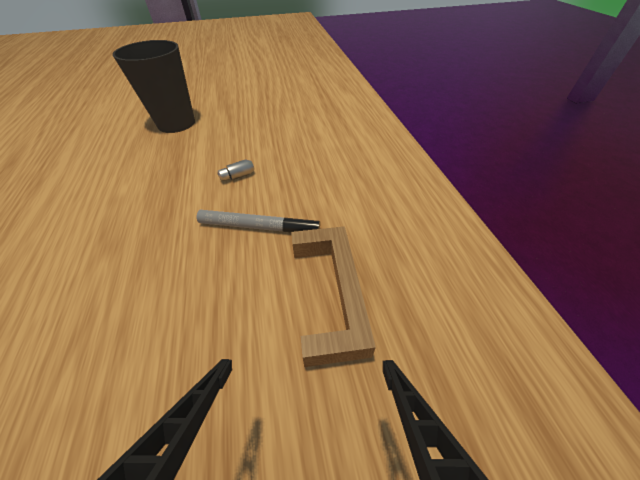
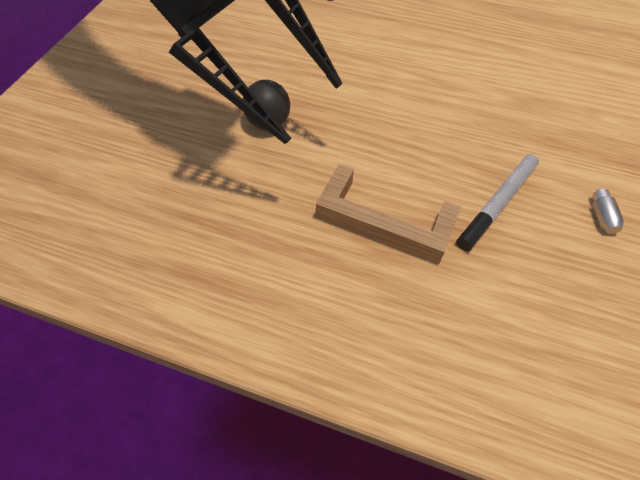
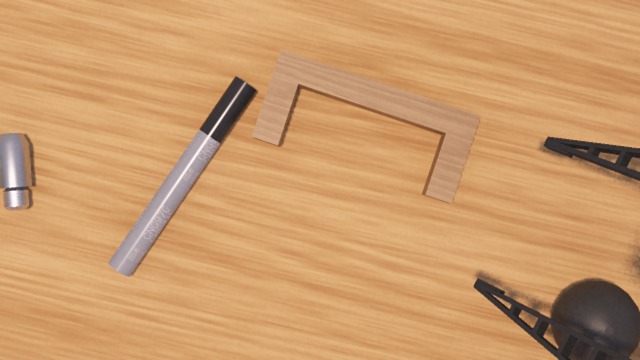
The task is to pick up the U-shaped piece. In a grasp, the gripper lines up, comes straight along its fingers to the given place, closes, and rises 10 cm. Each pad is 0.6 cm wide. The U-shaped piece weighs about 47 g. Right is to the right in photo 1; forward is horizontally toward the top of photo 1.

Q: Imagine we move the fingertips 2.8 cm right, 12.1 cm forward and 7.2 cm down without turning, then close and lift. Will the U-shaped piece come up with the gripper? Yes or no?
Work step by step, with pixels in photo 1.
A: Open fingertips: (301, 261) and (382, 261)
Their height above the table: 1.2 cm
Way in: clear.
The fingers overlap it by 2.0 cm from their tips.
Width at the pads: 1.8 cm
Once gripped, the pads press on it head-on.
Weight: about 47 g
Center of mass: (336, 286)
The pads can hold that.
Answer: Yes

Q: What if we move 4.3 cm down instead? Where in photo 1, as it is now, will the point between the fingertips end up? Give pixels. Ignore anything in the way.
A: (309, 386)

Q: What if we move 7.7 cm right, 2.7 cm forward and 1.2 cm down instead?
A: (432, 325)
